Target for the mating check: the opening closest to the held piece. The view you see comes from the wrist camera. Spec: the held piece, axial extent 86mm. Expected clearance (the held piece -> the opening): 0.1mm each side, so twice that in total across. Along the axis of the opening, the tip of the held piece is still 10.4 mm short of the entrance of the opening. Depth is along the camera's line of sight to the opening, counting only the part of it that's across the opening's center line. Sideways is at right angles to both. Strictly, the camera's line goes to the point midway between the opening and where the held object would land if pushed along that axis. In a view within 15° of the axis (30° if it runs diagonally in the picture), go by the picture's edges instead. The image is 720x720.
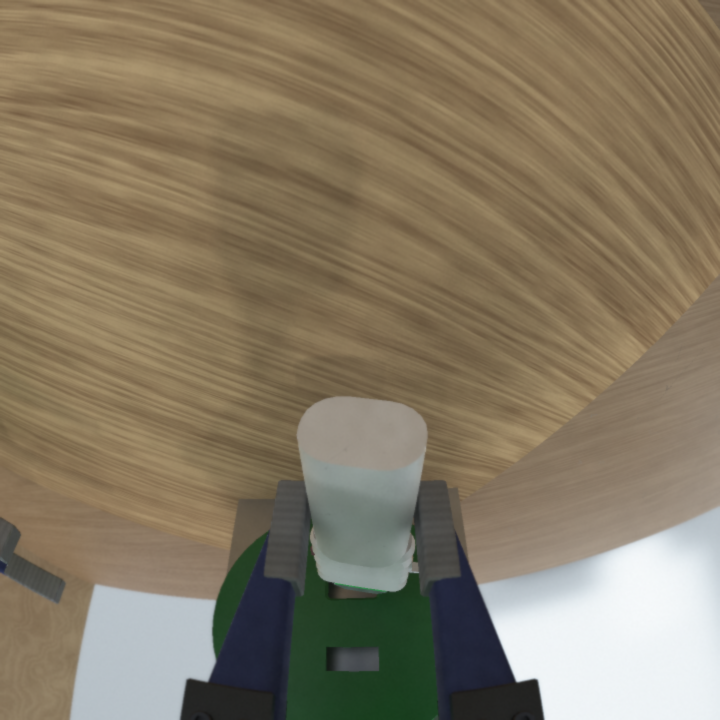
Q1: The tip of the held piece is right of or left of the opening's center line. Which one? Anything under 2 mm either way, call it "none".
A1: right

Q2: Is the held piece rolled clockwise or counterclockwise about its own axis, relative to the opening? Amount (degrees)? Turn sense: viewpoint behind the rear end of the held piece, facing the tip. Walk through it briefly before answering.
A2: Across its tip, its midline runs from (344, 580) to (380, 586)
Matched to the opening, that would run from (343, 583) to (380, 583)
So it's rolled about 10° clockwise
Answer: clockwise, 10°

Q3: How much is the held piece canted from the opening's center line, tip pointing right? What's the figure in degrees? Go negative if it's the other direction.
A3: -10

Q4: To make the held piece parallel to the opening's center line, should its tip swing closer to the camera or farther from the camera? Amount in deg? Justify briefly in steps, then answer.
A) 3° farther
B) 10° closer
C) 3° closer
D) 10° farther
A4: Tip at (362, 583)
50 mm back along its center line: (362, 518)
If it were straight, that would be at (339, 539)
The difference has a component of 9.1 px farther from the camera
At about 3.32 px/mm, that's 9.1 / 3.32 = 2.7 mm
Its rear end leans asin(2.7 / 50) = 3° that way, so its tip points closer to the camera
Answer: A

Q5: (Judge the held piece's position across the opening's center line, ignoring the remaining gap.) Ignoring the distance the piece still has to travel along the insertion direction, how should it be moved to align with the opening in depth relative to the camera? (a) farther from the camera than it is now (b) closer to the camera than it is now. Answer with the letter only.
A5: a

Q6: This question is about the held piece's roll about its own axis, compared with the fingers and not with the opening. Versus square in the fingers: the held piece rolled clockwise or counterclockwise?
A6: clockwise

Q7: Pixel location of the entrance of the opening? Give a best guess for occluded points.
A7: (352, 586)

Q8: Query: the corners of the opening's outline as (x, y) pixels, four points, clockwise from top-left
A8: (327, 575), (376, 574), (377, 596), (327, 597)

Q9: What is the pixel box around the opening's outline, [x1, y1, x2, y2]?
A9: [327, 574, 377, 597]

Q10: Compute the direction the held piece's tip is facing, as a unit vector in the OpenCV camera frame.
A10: [0.00, 0.81, 0.59]

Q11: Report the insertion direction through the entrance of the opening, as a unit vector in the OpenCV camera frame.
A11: [0.12, 0.72, 0.68]

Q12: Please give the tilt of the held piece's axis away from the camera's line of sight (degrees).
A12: 22°

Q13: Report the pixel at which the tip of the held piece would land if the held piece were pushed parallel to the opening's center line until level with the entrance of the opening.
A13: (365, 589)

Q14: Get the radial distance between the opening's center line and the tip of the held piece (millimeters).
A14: 5.6 mm
